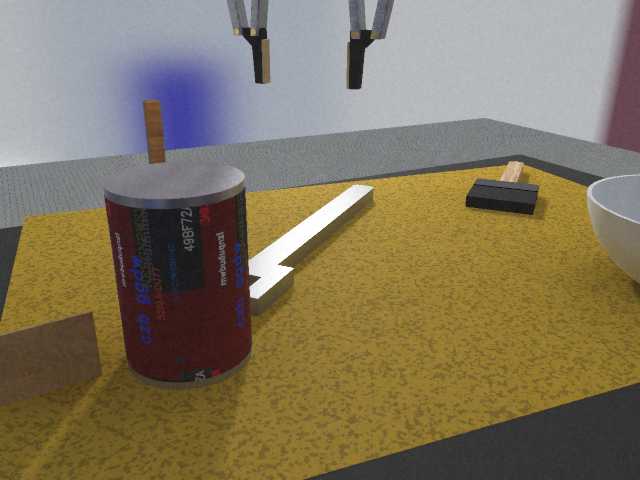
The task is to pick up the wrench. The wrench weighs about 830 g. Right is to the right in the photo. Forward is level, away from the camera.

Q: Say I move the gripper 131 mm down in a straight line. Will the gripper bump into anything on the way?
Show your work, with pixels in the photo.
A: Path of the gripper's tip: (306, 85) to (307, 238)
Height above the table: 138 mm to 7 mm
Nothing is in the way.
Answer: No
